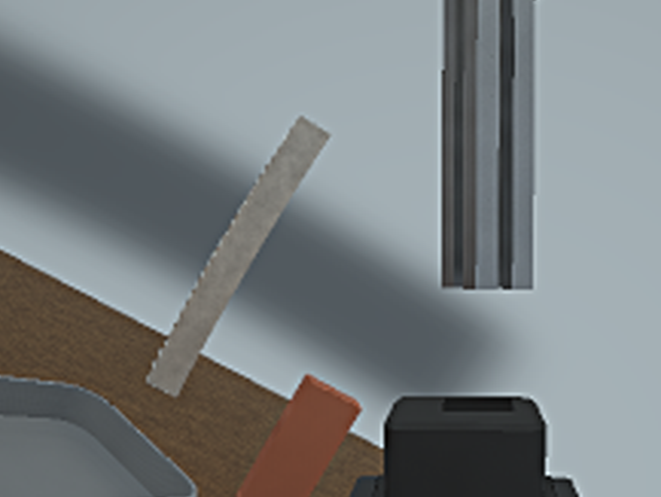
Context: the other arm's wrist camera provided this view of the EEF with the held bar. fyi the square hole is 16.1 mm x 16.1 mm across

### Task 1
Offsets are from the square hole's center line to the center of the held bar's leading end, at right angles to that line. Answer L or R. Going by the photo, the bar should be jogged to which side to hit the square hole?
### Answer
L
